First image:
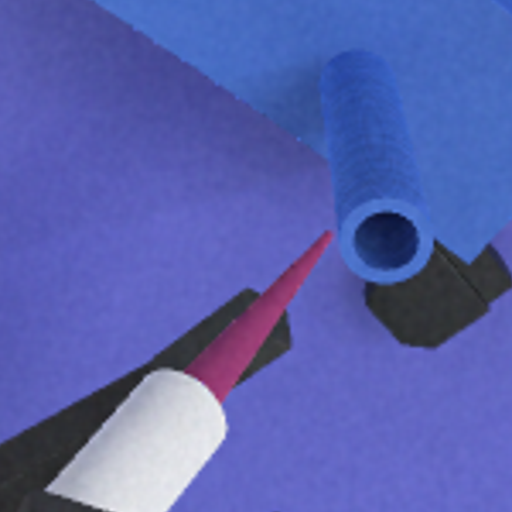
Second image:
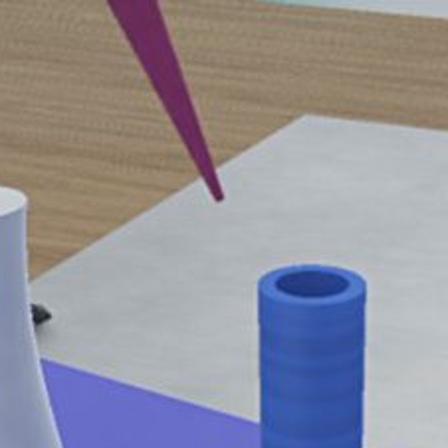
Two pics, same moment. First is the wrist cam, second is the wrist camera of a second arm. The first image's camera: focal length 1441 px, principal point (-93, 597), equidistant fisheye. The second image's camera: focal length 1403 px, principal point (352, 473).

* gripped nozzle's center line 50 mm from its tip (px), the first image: (131, 471)
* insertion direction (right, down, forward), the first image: [0.19, -0.67, 0.72]
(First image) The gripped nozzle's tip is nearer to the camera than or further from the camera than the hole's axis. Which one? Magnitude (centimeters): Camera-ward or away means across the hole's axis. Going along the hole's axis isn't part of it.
nearer, 0.79 cm
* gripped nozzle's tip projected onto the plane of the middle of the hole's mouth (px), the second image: (222, 285)
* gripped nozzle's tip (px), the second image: (219, 198)
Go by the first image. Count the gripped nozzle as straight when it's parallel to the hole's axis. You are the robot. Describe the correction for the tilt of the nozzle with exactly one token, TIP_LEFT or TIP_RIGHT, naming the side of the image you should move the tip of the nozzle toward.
TIP_LEFT
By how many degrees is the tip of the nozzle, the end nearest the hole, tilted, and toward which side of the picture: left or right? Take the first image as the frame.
27.8° to the right
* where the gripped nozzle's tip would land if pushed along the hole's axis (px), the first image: (324, 196)
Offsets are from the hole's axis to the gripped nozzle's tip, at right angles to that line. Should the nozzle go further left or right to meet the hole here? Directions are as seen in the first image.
right
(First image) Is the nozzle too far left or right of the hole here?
left
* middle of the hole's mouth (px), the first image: (386, 241)
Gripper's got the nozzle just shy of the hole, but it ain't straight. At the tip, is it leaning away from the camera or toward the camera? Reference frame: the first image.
Toward
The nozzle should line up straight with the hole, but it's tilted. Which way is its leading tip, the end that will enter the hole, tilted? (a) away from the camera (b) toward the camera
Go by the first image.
b
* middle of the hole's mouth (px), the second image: (312, 283)
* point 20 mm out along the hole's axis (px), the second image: (312, 121)
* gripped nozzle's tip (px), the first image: (328, 234)
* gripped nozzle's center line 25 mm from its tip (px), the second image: (141, 20)
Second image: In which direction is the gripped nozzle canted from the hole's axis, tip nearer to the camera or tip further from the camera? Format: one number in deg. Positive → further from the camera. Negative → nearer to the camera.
22.6
